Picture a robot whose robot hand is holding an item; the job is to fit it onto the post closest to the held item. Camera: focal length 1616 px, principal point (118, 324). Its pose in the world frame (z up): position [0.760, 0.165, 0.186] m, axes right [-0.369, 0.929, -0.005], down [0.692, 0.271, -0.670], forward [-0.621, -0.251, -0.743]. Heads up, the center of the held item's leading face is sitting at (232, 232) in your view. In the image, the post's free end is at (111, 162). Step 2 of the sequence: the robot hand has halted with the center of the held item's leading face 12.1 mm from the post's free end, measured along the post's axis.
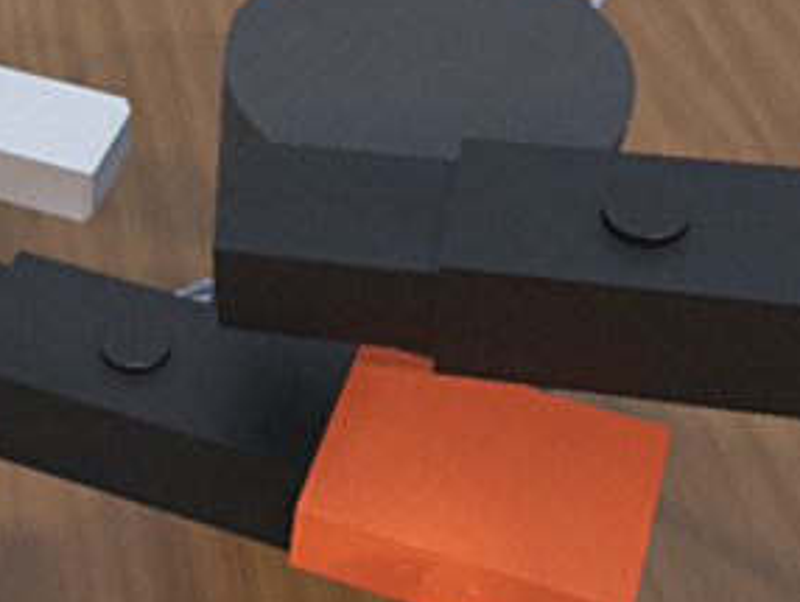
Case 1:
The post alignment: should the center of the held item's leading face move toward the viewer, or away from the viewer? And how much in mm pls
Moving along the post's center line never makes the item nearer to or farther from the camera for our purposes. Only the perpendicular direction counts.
12.3 mm toward
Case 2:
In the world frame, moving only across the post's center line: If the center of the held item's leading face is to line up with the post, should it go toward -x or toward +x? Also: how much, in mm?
5.9 mm +x
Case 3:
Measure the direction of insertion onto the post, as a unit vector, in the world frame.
[0.00, -1.00, 0.00]
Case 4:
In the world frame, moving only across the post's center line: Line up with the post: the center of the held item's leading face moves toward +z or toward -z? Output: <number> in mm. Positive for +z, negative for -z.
11.5
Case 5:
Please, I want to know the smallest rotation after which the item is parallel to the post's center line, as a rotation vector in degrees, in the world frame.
[-6, 0, -7]
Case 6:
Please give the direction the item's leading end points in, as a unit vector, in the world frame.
[0.12, -0.99, -0.10]
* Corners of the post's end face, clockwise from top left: (129, 111), (129, 150), (93, 213), (92, 174)
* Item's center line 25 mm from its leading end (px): (458, 256)
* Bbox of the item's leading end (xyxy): [211, 134, 251, 330]
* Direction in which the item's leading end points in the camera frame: [-0.96, -0.12, 0.25]
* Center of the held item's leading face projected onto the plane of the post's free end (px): (131, 204)
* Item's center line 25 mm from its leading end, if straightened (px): (451, 291)
